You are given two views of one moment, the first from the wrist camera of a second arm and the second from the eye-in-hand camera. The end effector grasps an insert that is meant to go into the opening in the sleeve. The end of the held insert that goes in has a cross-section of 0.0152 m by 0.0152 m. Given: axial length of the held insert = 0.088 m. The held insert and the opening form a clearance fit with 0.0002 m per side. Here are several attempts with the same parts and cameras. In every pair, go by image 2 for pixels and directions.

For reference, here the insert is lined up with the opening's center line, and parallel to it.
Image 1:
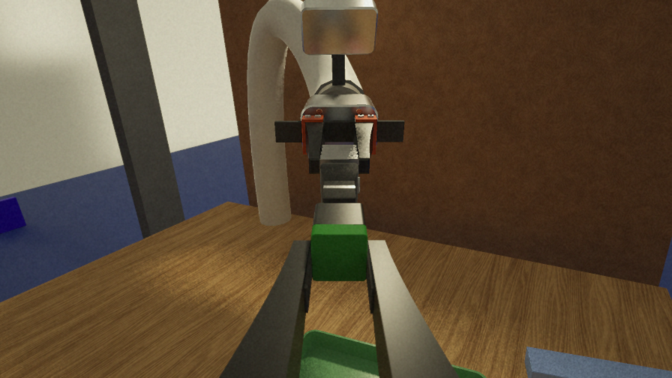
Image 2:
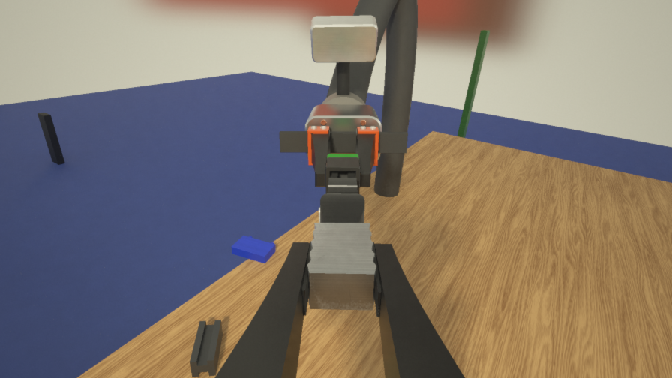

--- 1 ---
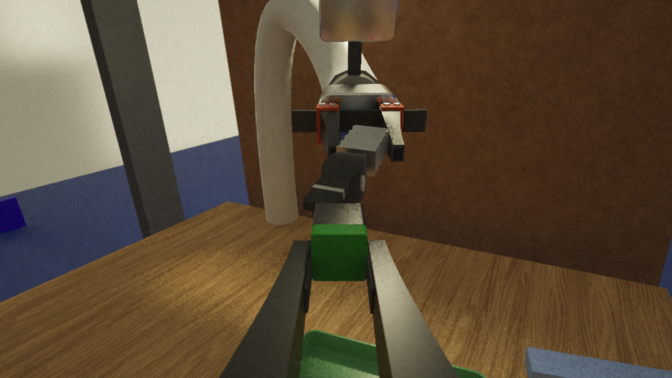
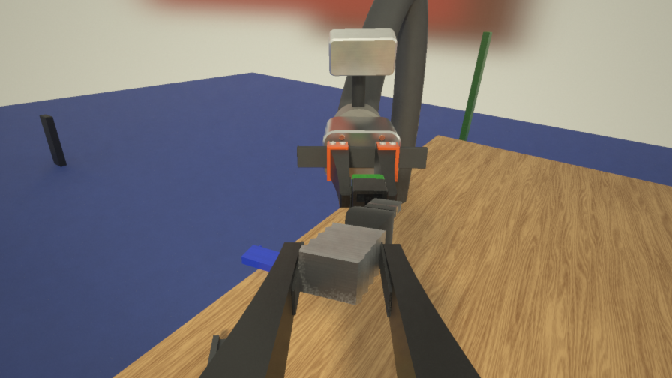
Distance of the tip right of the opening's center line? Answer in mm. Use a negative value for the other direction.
8.9
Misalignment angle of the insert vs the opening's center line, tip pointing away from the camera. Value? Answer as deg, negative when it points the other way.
15
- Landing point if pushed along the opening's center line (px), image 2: [385, 207]

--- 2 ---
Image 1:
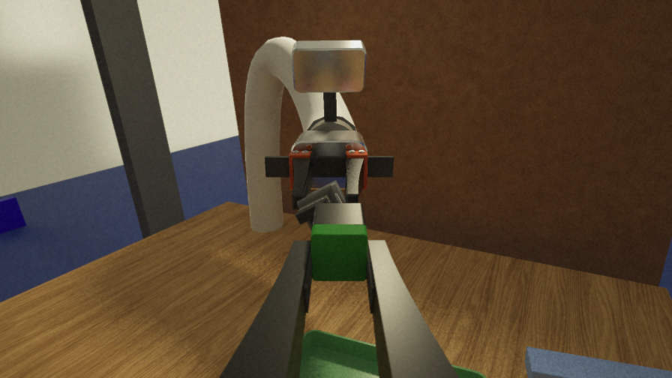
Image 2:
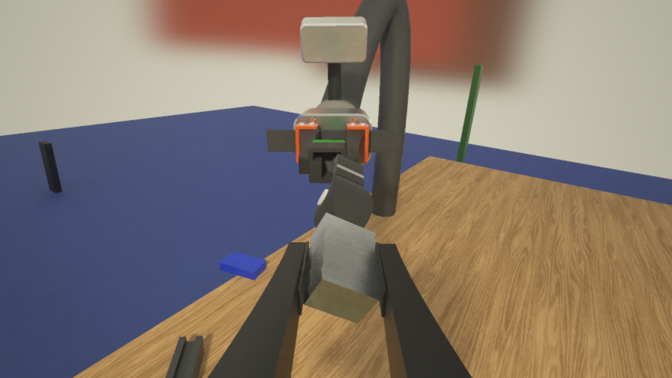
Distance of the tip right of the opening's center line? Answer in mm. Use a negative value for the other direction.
9.4
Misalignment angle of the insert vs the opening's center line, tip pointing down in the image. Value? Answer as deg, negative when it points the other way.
-17
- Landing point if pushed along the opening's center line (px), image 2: [343, 168]
